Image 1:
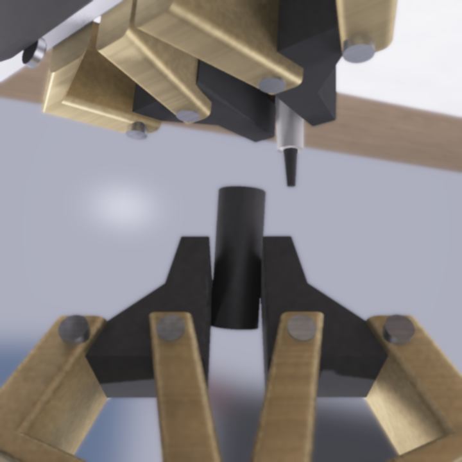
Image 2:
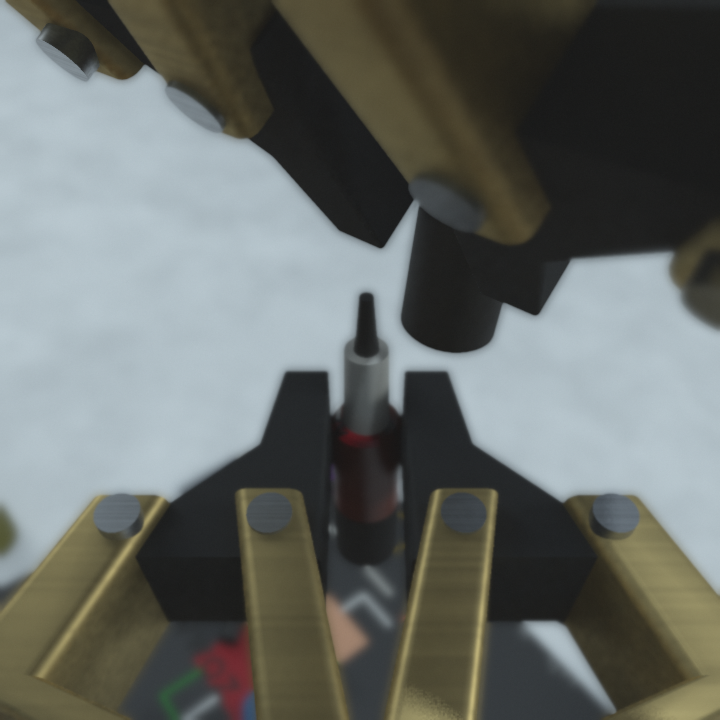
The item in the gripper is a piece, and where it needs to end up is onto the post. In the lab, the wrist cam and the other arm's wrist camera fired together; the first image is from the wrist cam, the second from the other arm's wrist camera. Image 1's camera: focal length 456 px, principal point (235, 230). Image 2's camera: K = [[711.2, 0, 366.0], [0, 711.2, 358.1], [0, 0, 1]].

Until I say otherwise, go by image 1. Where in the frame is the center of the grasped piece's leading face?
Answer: (242, 189)
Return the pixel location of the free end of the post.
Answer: (291, 186)
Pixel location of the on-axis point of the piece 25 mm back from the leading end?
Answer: (235, 310)
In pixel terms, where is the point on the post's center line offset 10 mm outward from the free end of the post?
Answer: (292, 233)
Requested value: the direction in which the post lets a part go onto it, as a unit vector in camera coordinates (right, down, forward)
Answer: [0.00, -0.99, 0.17]
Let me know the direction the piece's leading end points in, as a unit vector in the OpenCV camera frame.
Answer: [0.06, -1.00, 0.08]
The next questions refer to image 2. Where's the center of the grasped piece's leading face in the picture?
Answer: (447, 325)
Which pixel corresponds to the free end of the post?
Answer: (366, 296)
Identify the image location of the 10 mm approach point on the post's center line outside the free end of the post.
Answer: (366, 216)
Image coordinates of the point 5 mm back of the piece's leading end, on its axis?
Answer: (455, 285)
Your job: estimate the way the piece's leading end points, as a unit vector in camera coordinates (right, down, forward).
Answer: [-0.10, 0.76, 0.64]
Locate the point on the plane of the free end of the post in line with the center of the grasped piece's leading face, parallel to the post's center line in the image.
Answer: (446, 329)
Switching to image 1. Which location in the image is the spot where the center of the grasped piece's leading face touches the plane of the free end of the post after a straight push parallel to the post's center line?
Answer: (242, 186)
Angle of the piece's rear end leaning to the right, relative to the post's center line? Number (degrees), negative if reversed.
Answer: -4
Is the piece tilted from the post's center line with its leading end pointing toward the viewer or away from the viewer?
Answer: Toward
